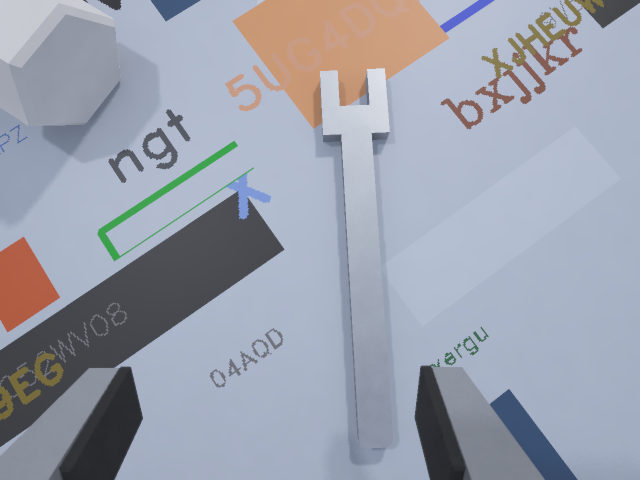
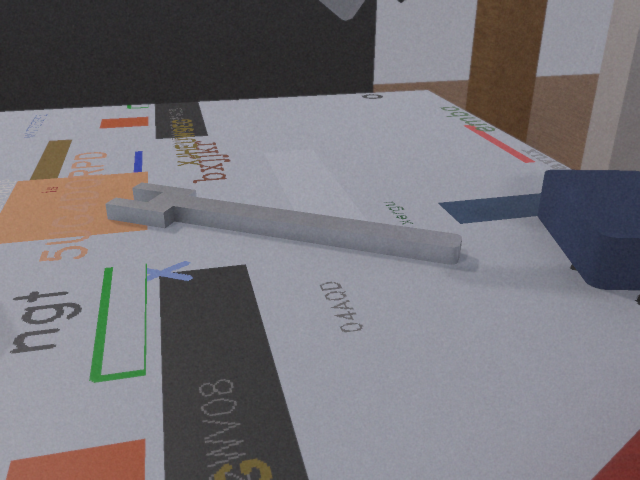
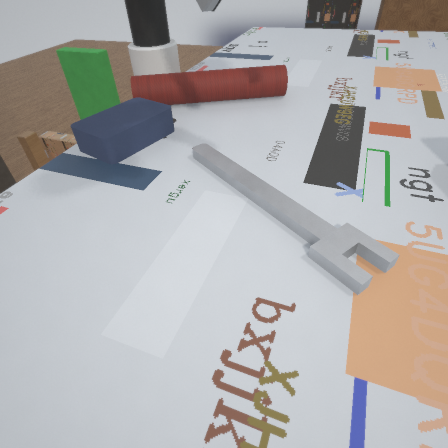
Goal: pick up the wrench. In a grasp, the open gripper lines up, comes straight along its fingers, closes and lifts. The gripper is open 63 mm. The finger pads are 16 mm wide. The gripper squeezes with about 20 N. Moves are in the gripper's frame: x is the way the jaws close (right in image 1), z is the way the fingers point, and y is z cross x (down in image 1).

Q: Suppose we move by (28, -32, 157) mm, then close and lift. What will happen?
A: It's held firmly, and lifts cleanly.

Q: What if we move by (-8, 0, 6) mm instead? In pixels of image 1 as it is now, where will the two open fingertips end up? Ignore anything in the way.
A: (115, 372) and (379, 372)

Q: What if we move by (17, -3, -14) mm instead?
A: (195, 432) and (521, 431)
